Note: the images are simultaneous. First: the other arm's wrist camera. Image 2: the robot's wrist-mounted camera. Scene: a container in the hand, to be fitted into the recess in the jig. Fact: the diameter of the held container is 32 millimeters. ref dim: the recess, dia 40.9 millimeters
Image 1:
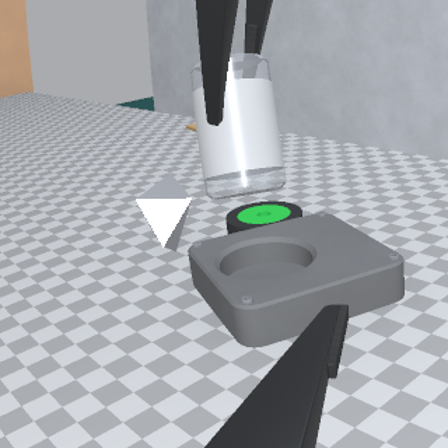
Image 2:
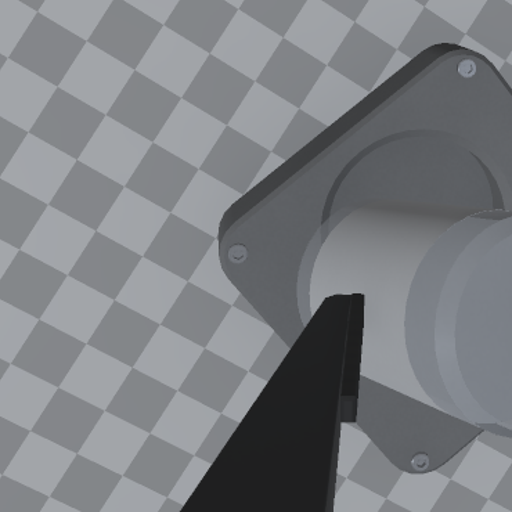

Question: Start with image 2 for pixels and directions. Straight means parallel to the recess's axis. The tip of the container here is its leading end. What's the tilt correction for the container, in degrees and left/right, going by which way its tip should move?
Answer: 18° right
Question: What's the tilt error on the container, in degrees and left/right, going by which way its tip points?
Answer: 18° left
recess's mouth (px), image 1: (265, 256)
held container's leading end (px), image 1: (247, 193)
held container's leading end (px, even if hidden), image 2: (371, 282)
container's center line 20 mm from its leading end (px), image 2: (424, 296)
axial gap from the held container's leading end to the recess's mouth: 34.2 mm
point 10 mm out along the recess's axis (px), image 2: (430, 240)
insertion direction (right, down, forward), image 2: [-0.20, -0.14, 0.97]
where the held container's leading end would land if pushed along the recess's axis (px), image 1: (256, 273)
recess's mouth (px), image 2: (420, 227)
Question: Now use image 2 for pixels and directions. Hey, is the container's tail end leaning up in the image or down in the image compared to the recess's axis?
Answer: up
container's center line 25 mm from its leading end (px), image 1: (237, 130)
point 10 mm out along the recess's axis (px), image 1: (263, 235)
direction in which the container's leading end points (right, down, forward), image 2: [-0.49, 0.04, 0.87]
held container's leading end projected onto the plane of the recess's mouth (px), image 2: (346, 233)
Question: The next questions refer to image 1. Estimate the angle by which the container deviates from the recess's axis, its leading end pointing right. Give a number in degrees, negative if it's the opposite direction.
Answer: 3
